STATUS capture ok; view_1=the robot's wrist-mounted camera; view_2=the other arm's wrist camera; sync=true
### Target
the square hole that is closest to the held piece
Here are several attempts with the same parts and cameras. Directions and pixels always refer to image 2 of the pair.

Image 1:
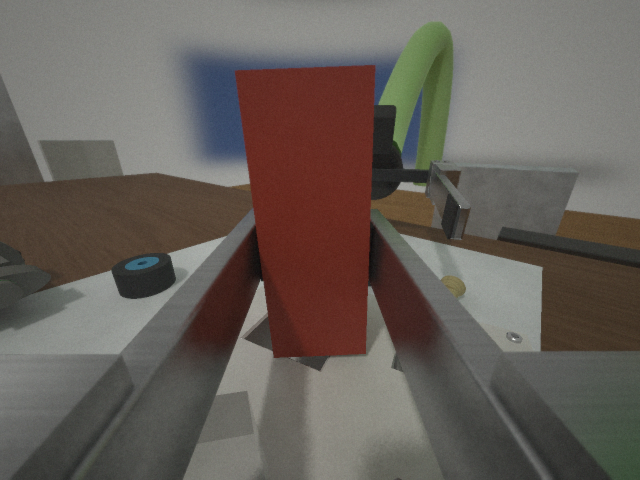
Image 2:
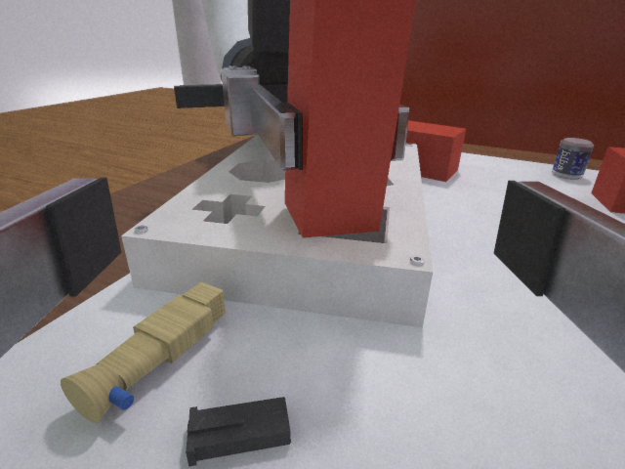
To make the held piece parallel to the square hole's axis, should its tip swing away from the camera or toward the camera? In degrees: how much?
1 degree toward
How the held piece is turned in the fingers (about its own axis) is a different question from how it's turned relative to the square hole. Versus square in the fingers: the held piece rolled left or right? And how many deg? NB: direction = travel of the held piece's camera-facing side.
0 degrees
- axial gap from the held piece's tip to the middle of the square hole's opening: 1.2 mm

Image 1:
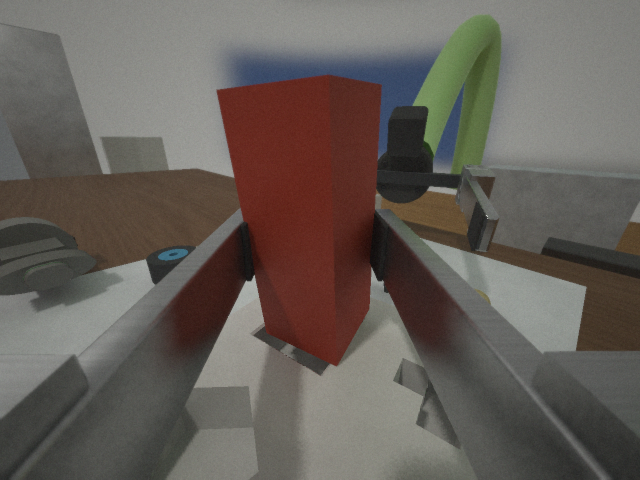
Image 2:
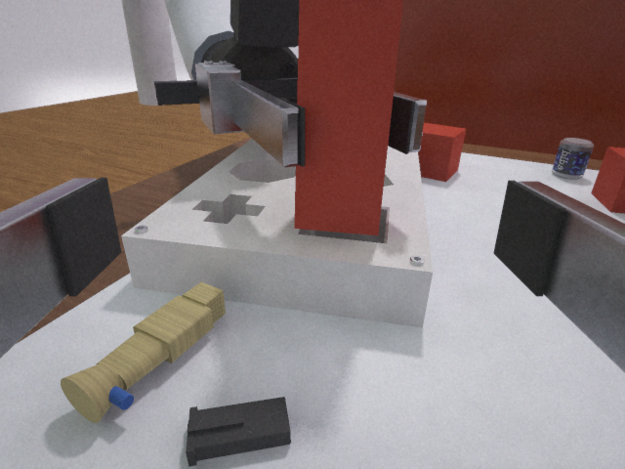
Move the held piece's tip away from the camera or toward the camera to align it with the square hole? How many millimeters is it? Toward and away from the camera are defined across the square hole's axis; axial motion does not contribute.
3.3 mm away
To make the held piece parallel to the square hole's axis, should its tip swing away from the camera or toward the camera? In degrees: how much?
6 degrees away
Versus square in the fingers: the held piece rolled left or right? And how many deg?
31 degrees left
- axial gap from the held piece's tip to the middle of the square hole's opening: 2.1 mm

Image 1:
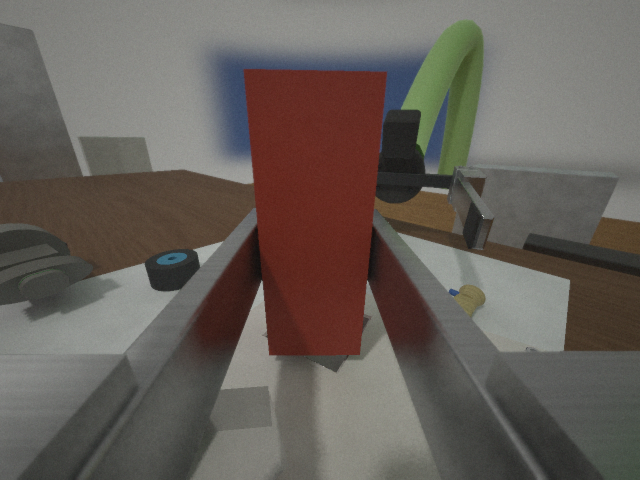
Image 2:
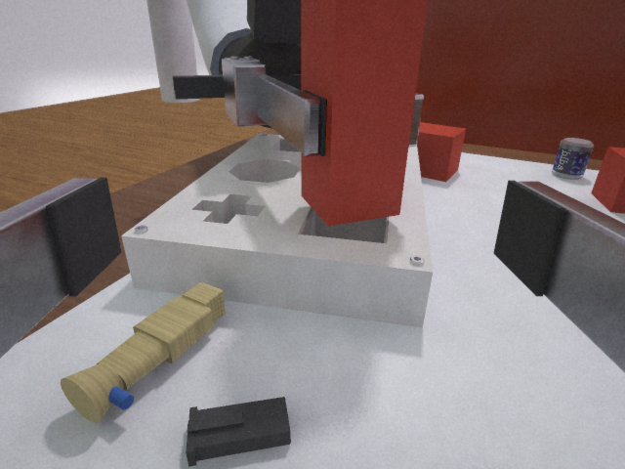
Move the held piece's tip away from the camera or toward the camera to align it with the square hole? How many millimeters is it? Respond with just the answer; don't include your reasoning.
5.3 mm toward
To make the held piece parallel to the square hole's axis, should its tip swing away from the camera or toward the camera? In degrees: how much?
0 degrees
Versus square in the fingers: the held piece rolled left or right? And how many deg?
0 degrees
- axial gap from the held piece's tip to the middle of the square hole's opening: 4.9 mm

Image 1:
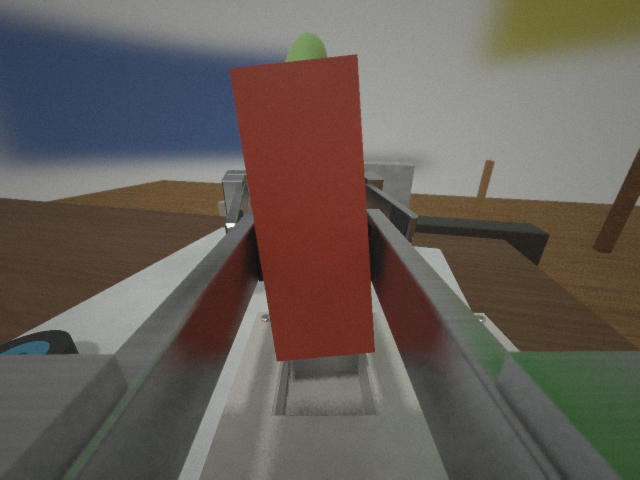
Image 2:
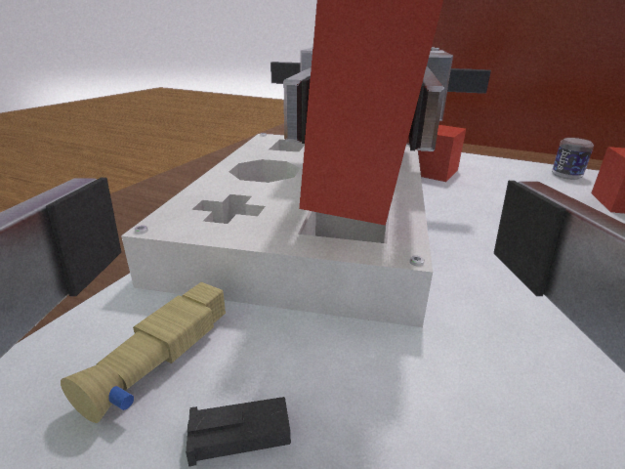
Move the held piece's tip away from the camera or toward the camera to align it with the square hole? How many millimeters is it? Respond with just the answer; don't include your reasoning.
6.6 mm away
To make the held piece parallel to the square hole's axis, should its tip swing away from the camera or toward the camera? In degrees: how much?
10 degrees toward
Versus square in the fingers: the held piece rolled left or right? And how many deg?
1 degree left
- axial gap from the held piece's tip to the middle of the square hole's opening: 14.8 mm

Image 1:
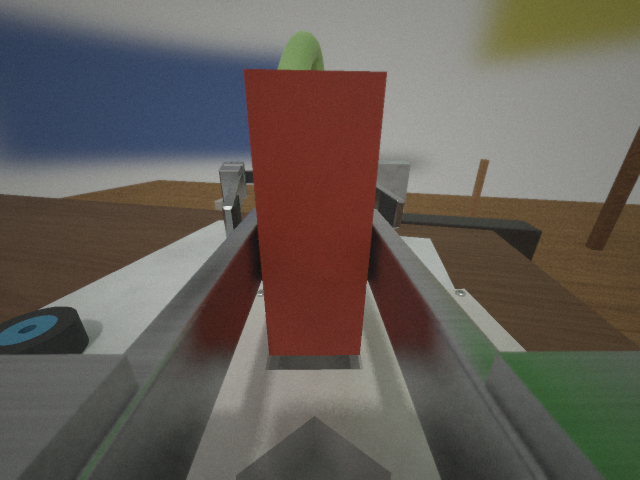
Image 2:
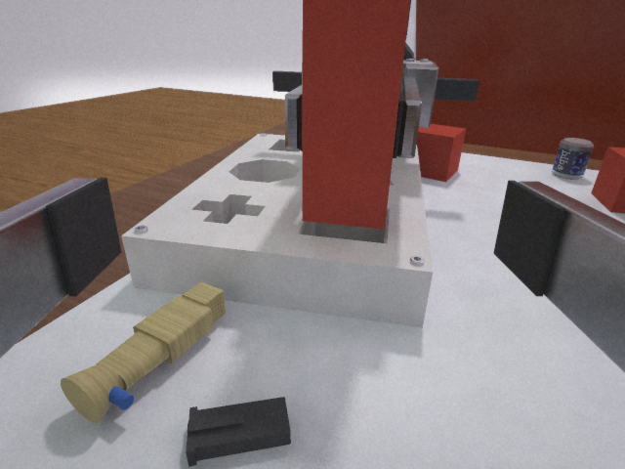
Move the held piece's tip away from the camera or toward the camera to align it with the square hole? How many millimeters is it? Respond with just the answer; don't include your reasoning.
0.0 mm
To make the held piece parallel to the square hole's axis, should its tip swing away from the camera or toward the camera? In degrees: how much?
0 degrees
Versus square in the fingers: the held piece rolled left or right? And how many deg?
0 degrees
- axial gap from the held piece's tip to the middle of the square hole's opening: 5.5 mm

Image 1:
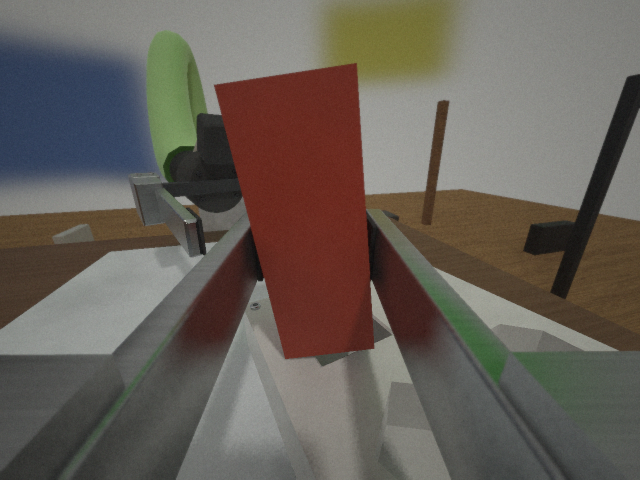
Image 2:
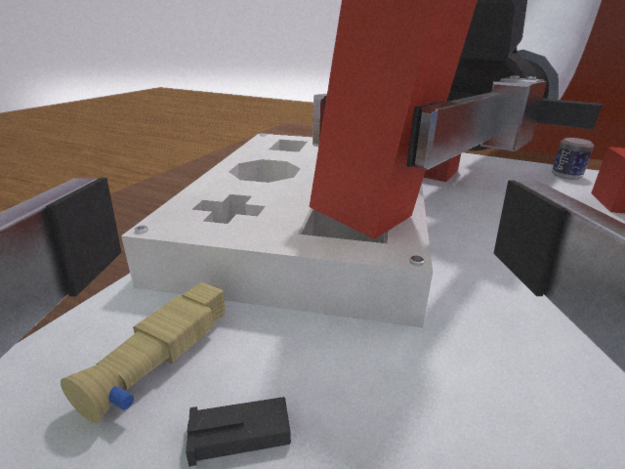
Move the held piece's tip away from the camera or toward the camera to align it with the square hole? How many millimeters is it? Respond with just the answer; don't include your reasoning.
1.4 mm toward
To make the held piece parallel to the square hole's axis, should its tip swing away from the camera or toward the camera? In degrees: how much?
1 degree toward
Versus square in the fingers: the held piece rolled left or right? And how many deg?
0 degrees
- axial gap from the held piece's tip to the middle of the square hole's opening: 3.8 mm
